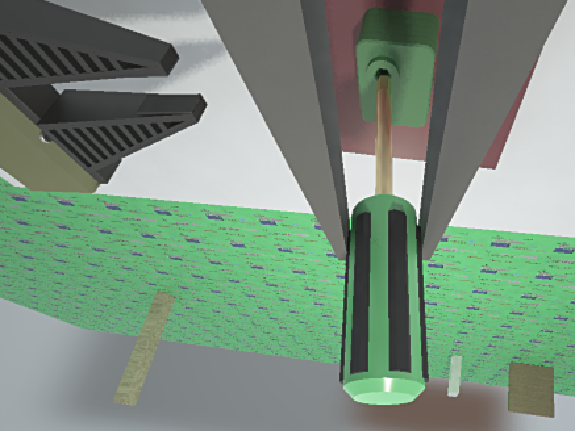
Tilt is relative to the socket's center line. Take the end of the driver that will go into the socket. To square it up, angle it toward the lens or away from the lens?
Toward the lens

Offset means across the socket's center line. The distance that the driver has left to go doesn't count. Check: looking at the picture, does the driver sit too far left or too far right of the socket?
Too far right

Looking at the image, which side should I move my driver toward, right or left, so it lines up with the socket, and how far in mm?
Left, 1.2 mm

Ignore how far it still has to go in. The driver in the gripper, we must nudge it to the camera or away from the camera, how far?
Away from the camera, 3.2 mm.

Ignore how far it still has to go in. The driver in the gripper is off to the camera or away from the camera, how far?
To the camera, 3.2 mm.

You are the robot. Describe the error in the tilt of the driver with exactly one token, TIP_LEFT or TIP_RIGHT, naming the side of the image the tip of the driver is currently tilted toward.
TIP_LEFT
